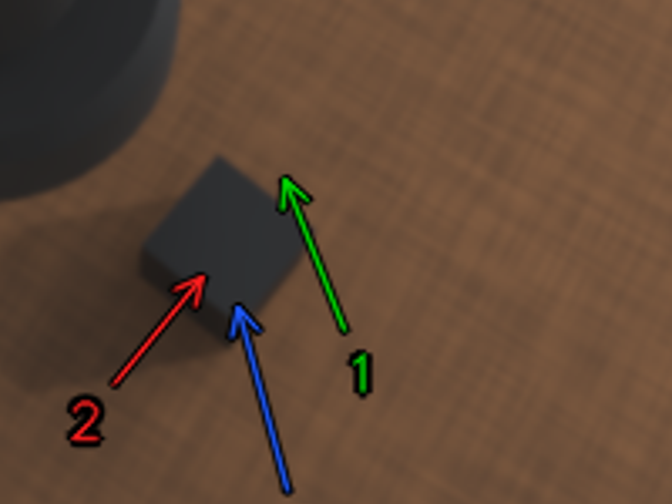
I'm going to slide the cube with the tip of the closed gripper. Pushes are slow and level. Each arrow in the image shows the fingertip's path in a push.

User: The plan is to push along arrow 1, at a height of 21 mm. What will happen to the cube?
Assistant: It slides, and turns counterclockwise by about 45° (seen from above).
